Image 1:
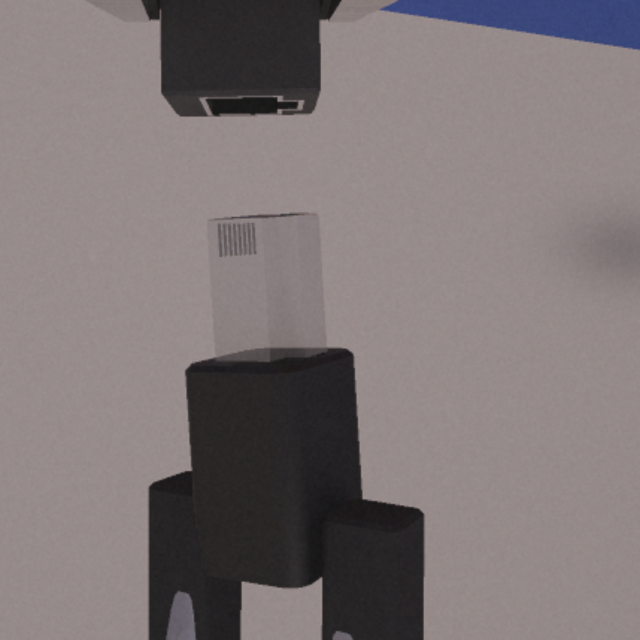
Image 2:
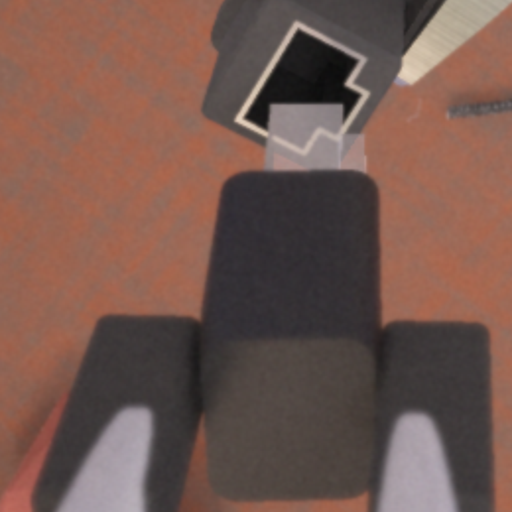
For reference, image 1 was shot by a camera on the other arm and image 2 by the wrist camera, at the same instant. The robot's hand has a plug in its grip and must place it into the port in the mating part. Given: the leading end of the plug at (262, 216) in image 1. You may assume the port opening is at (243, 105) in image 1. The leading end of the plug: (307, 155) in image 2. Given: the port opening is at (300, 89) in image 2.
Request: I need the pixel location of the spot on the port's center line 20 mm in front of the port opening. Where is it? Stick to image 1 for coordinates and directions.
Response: (245, 293)
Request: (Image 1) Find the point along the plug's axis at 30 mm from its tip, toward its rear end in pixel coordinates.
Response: (279, 495)
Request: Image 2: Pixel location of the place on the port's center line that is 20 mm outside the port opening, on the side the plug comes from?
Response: (281, 192)
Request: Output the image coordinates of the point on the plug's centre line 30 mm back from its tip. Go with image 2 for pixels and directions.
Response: (294, 360)
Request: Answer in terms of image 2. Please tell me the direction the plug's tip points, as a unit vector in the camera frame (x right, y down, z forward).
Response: [-0.04, -0.41, 0.91]
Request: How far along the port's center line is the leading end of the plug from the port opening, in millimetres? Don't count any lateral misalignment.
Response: 12 mm
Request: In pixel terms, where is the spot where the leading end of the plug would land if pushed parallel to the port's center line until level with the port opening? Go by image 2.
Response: (317, 97)
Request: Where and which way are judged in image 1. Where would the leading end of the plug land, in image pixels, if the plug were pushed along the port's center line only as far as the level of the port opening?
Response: (260, 105)
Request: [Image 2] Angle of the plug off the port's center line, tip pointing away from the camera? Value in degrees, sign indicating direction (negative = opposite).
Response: -1
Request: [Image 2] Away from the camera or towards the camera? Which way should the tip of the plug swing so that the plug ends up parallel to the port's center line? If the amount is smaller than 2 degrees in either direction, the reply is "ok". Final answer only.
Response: ok
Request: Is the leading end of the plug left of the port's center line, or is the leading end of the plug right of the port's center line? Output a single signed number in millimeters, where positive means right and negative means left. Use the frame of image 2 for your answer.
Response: 2
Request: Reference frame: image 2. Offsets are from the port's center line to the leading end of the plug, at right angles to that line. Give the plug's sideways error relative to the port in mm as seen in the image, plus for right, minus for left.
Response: +2 mm
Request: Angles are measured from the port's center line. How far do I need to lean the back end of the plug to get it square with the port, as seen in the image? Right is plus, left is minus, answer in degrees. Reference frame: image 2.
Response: -3°
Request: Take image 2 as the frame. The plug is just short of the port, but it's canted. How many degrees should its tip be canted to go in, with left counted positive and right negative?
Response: -3°
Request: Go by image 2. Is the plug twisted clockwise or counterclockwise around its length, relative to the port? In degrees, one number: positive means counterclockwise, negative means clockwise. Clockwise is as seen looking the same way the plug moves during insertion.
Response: 30
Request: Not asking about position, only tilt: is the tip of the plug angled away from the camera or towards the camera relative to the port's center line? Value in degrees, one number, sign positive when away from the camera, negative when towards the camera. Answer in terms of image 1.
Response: 0
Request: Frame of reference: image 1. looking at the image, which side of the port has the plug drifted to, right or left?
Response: right
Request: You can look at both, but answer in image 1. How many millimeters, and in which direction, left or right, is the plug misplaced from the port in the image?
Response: 2 mm, right
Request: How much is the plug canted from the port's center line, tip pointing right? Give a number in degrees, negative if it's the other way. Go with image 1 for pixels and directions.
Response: -3
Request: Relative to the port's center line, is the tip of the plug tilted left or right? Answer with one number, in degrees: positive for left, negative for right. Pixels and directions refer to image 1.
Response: 3
